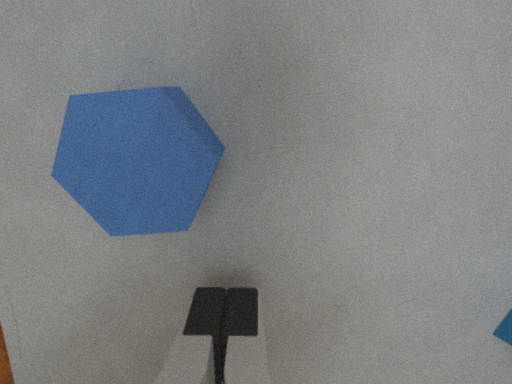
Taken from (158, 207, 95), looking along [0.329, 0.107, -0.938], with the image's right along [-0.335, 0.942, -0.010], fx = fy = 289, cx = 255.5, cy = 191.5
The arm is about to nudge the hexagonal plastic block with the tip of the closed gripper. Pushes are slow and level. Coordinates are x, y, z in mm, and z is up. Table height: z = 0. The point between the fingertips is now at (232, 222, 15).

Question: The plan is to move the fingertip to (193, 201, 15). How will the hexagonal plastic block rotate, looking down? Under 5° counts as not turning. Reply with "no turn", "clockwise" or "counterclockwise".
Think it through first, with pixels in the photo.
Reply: The push goes from (227, 313) to (197, 198).
In the photo, it goes mostly up.
The center of mass is at (146, 160). Projected to the push's height, it's at (139, 164).
The push's line passes right of the center of mass.
Pushing up, right of the center of mass, turns it counterclockwise.
Answer: counterclockwise

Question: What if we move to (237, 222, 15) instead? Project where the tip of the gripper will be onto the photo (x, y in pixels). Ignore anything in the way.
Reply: (221, 325)

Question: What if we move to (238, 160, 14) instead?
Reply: (45, 275)
